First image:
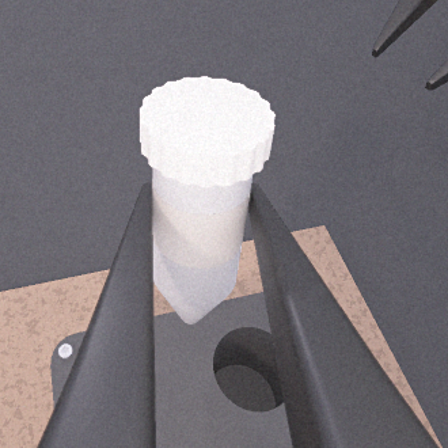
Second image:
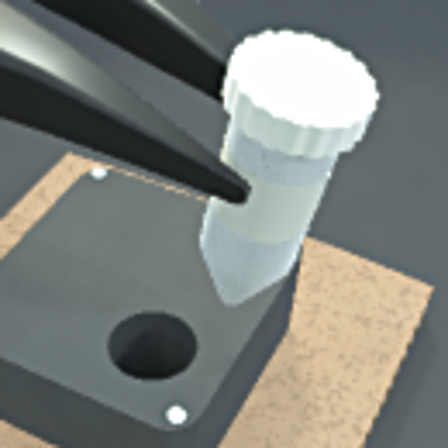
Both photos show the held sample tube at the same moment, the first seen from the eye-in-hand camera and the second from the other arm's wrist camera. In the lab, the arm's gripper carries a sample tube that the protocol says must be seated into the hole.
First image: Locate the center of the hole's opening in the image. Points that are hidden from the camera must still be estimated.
(253, 367)

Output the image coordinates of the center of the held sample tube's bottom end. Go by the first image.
(190, 315)

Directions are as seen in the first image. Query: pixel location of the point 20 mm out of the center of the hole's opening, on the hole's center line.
(262, 343)

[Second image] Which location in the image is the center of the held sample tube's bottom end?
(230, 296)

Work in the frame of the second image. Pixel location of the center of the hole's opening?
(152, 345)

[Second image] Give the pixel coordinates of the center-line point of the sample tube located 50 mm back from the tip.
(270, 177)

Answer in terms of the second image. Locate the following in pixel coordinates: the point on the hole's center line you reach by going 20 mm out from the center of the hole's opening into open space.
(151, 298)

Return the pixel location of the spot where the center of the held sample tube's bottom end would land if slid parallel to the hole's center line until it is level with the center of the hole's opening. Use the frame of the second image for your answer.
(228, 325)

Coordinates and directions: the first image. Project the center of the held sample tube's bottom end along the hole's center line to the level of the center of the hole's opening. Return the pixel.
(188, 330)

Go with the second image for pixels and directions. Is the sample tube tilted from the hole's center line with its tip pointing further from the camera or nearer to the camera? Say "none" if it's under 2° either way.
Further

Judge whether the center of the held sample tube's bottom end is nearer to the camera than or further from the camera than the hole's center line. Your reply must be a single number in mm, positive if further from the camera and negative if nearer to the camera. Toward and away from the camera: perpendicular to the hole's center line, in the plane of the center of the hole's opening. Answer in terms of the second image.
8.9

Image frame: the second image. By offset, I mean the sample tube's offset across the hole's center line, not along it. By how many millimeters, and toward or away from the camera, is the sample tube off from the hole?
8.9 mm away from the camera.

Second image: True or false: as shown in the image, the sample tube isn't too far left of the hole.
True

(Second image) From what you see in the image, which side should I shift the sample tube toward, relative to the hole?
The left

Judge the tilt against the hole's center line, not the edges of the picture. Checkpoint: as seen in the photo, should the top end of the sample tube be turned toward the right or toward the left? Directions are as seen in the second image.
left

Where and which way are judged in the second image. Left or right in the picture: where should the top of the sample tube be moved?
Left

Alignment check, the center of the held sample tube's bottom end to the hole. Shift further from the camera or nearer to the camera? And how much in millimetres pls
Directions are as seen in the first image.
Nearer, 4.6 mm

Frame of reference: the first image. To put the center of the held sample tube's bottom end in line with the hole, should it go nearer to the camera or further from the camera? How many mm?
Nearer, 4.6 mm
